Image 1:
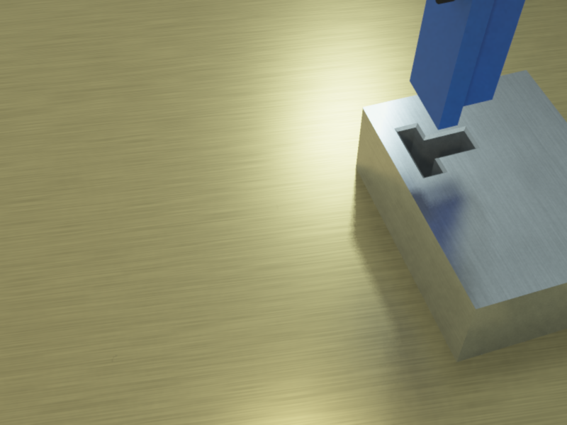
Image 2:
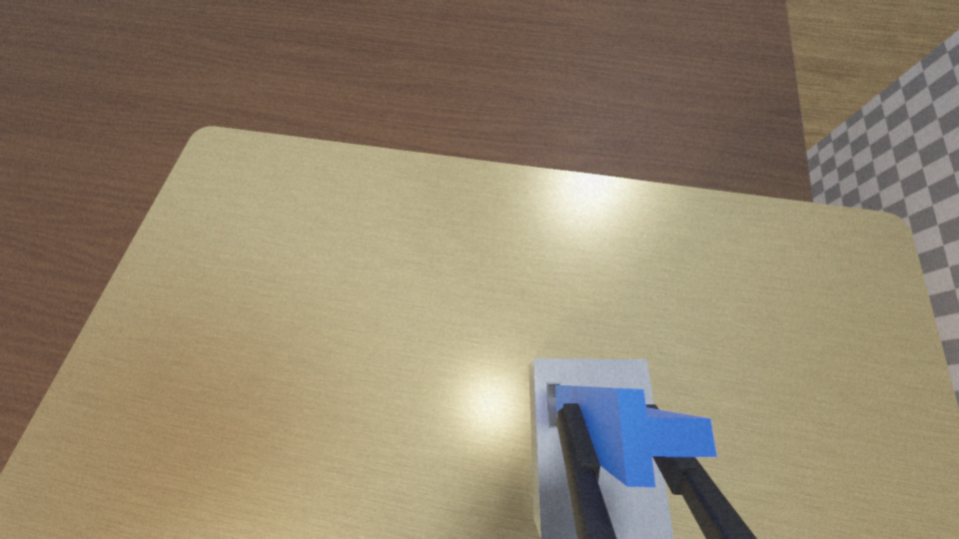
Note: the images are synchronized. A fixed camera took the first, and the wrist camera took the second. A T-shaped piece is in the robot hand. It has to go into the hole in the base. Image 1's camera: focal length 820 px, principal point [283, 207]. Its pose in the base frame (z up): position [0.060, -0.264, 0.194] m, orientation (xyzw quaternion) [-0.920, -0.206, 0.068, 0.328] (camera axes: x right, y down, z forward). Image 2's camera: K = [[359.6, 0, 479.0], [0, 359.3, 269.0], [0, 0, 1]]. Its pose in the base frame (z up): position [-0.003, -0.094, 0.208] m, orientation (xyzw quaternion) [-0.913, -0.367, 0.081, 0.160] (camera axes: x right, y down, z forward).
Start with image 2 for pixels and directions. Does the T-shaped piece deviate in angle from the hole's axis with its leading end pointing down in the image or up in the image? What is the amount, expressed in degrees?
up, 3 degrees
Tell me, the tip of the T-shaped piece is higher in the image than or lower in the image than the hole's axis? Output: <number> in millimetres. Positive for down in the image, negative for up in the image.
1.9
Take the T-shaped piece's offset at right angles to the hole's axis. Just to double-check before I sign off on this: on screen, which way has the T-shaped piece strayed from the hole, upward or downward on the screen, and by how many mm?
Downward, 1.9 mm
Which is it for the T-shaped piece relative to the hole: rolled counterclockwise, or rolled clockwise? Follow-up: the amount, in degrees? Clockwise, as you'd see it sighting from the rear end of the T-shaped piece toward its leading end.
0 degrees
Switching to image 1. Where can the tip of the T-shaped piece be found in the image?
[455, 97]
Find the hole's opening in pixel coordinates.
[440, 144]
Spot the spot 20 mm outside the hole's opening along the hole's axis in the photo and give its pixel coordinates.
[450, 102]
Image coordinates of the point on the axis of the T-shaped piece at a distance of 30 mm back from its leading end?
[475, 25]
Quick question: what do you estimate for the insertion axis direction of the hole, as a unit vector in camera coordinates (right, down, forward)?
[-0.01, 0.63, 0.78]
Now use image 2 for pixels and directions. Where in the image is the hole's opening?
[569, 404]
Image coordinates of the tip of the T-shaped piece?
[578, 408]
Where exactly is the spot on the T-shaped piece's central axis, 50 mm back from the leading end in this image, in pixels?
[609, 418]
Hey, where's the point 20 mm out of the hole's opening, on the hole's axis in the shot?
[577, 404]
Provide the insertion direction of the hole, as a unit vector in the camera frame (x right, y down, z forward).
[0.03, 0.35, 0.94]
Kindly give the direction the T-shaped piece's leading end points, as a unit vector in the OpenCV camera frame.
[0.04, 0.30, 0.95]
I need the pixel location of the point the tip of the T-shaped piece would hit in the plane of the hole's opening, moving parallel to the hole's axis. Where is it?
[569, 408]
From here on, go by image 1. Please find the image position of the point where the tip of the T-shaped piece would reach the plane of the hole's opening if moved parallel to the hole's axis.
[443, 148]
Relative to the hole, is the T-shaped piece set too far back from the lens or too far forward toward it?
Too far forward toward the lens, 1.6 mm.
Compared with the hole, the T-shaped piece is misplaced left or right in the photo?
Right
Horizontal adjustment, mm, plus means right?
-1.0 mm
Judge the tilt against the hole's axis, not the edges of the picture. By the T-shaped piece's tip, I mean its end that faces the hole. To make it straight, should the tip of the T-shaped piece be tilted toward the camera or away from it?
The tip should be tilted 3° toward the camera.
